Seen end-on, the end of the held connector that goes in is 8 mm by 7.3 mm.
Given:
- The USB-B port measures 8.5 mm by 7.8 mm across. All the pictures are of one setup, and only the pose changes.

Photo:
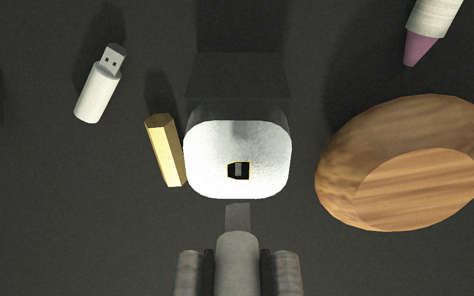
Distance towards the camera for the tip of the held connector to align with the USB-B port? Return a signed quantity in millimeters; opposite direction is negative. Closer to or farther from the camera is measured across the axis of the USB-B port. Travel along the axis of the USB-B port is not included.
-0.2
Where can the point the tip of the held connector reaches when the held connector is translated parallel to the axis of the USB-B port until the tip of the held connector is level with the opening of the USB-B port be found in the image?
[238, 170]
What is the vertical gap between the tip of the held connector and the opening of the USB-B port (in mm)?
19.1

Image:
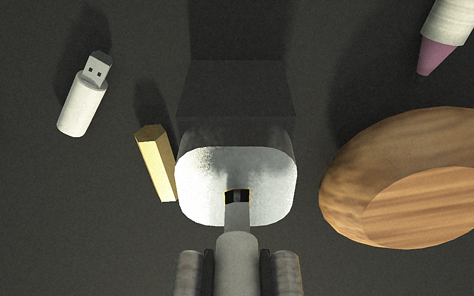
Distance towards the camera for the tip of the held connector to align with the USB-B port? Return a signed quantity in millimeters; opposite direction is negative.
0.0
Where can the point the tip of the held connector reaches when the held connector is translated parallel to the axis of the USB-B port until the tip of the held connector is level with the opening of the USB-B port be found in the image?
[236, 198]
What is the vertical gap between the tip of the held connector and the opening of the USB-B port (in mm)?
4.9

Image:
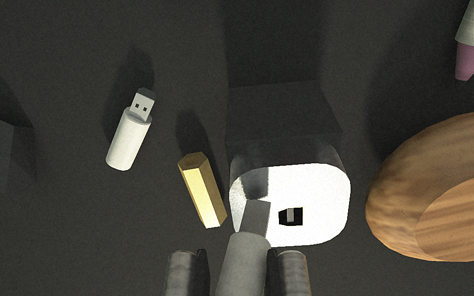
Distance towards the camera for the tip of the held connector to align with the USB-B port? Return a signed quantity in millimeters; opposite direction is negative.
-9.2
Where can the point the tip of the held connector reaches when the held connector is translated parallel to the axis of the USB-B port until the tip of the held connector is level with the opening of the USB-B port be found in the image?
[258, 200]
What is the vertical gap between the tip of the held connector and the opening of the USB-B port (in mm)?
2.9

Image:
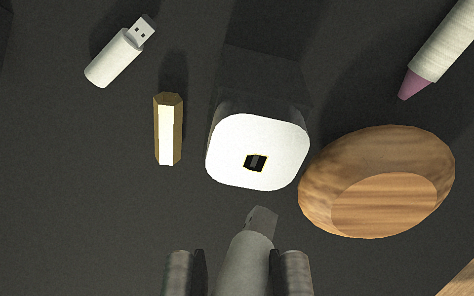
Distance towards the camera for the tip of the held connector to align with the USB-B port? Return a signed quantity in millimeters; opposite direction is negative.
-4.2
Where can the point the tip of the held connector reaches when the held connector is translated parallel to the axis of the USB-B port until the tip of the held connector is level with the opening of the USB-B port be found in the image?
[257, 154]
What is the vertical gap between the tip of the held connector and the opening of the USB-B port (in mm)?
29.4

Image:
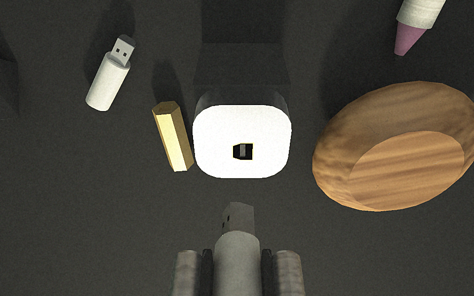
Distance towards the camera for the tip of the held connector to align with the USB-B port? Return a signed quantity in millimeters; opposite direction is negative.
-3.0
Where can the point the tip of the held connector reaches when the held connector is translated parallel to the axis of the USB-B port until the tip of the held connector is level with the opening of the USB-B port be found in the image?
[236, 145]
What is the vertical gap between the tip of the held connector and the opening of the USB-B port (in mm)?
31.9

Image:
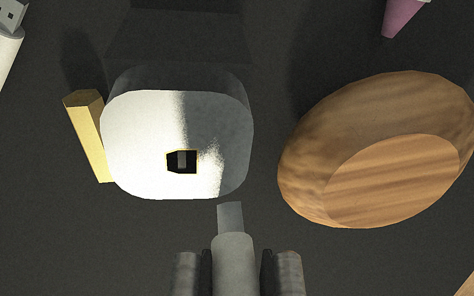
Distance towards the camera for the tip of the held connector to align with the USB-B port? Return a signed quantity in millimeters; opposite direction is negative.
+20.3
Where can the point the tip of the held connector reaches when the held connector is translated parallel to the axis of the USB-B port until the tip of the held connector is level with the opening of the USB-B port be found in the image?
[228, 209]
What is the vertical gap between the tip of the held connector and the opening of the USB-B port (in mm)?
0.2

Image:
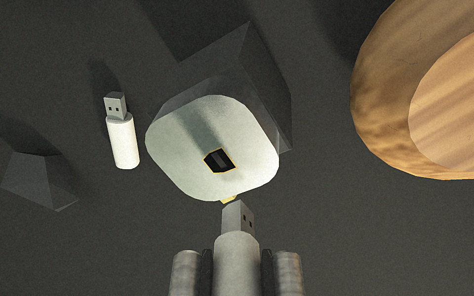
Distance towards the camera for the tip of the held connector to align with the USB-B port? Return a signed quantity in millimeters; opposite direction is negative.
+9.9
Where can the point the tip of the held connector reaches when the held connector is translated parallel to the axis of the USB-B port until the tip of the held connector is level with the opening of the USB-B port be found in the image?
[240, 189]
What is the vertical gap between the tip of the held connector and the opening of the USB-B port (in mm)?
9.2

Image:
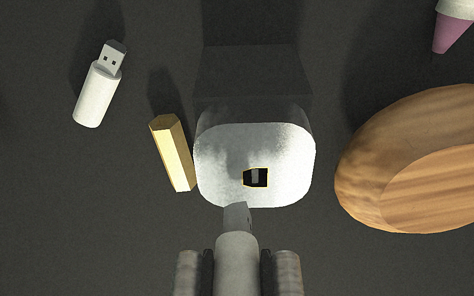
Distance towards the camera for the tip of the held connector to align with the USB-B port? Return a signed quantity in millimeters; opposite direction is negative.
+5.2
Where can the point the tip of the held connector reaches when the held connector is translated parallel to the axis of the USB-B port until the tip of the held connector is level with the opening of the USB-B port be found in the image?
[237, 189]
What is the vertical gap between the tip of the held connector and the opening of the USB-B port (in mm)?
9.0
